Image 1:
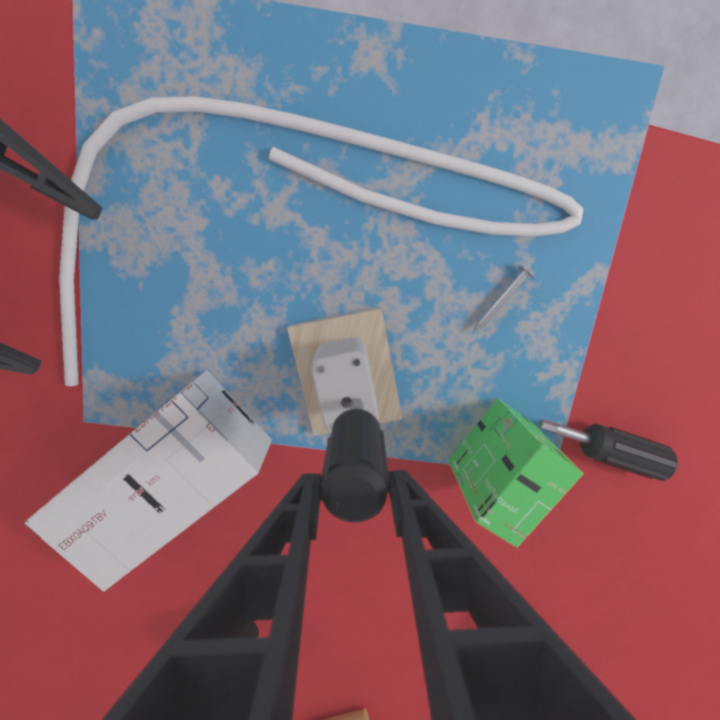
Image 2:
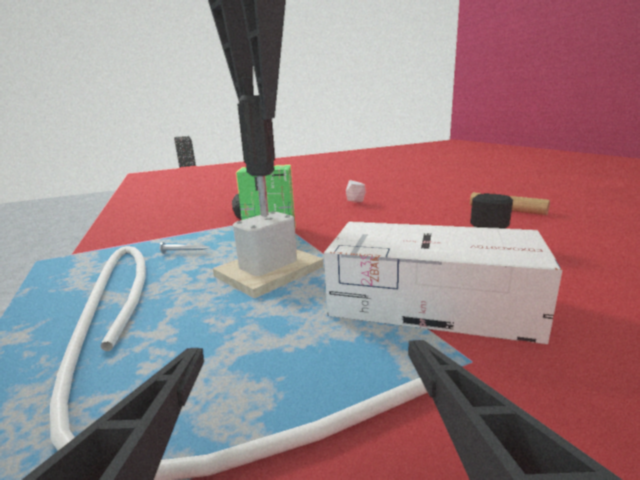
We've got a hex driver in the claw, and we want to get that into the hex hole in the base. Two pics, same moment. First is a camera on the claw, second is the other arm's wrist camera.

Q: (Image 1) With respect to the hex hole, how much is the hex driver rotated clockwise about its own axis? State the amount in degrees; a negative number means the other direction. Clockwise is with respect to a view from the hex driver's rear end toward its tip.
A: +10
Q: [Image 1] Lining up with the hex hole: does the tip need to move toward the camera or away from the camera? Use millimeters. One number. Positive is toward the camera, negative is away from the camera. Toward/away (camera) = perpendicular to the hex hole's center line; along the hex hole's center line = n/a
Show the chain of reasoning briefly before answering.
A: Image 1: tip at (357, 403), hex hole at (346, 402)
Image 2: tip at (264, 215), hex hole at (268, 218)
Let g be the gap along the axis, d the offset away from image 1's camera, and s the offset to the right in image 1
s ≈ 5.6 mm
In image 1 it looks -0.1 mm out along the axis: 0.35 g + 0.94 d - 0.03 s = -0.1
In image 2 it looks 2.8 mm out along the axis: 0.96 g + 0.11 d + 0.25 s = 2.8
Solving: g = 1.5 mm, d = -0.5 mm
=> -0.5
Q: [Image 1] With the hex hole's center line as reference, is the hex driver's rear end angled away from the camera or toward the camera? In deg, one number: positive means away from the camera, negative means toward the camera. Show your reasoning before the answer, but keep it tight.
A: Tip at (357, 403)
50 mm back along its center line: (355, 445)
If it were straight, that would be at (358, 445)
The difference has a component of 0.4 px away from the camera
At about 2.2 px/mm, that's 0.4 / 2.2 = 0.2 mm
Its rear end leans asin(0.2 / 50) = 0° that way
=> 0
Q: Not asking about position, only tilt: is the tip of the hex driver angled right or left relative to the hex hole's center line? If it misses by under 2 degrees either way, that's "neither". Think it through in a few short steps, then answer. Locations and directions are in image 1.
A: Tip at (357, 403)
50 mm back along its center line: (355, 445)
If it were straight, that would be at (358, 445)
The difference has a component of 2.3 px left
At about 2.39 px/mm, that's 2.3 / 2.39 = 1.0 mm
Its rear end leans asin(1.0 / 50) = 1° that way, so its tip points right
=> neither
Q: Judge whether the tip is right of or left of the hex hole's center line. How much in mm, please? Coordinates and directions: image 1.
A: Right, 5.6 mm
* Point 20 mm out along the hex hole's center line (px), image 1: (346, 417)
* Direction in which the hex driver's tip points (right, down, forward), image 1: [0.00, -0.26, 0.97]
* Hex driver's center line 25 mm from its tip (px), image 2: (261, 184)
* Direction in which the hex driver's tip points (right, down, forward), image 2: [0.05, 0.93, 0.37]
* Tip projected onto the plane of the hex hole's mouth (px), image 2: (265, 217)
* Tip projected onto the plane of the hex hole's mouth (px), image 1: (357, 402)
